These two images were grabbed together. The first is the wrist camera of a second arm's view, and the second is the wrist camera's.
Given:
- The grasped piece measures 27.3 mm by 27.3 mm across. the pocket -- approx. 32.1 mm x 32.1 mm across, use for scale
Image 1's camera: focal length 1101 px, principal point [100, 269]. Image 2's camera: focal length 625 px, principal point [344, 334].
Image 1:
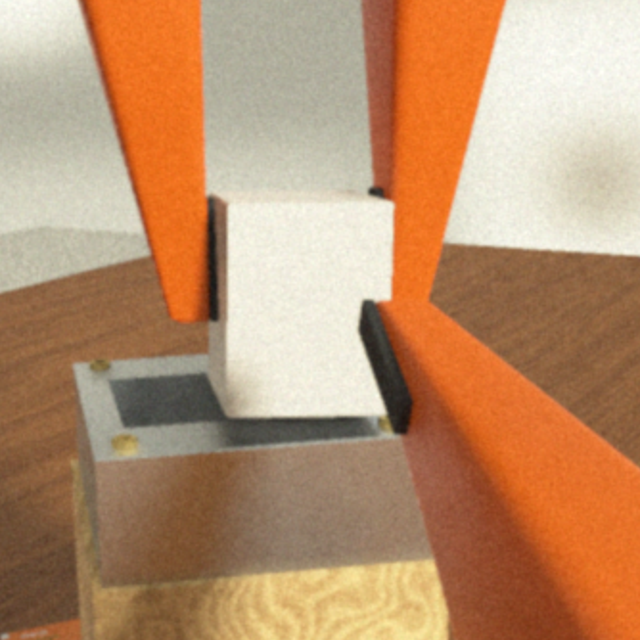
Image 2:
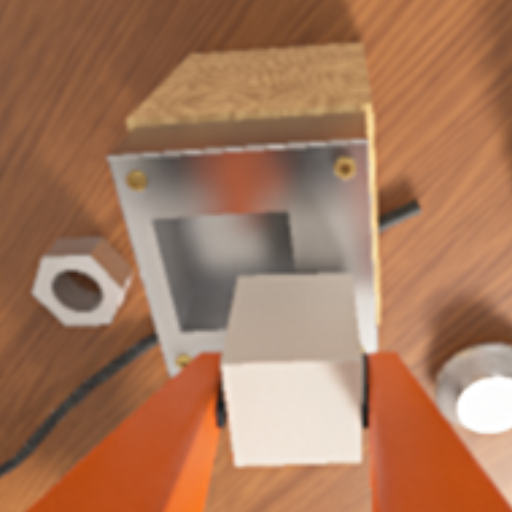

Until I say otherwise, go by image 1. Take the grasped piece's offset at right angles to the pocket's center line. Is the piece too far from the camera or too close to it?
Too close to the camera, by 9.7 mm.
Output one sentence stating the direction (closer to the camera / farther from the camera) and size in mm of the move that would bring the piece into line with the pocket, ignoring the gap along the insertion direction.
Move it 9.7 mm farther from the camera.
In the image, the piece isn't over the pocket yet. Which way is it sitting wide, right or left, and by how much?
Right, 17.6 mm
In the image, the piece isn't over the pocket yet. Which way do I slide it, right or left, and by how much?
Left, 17.6 mm
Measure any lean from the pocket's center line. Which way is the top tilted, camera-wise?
Away from the camera.
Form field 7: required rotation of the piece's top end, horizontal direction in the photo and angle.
Left, 2°
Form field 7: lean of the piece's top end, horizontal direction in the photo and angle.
Right, 2°
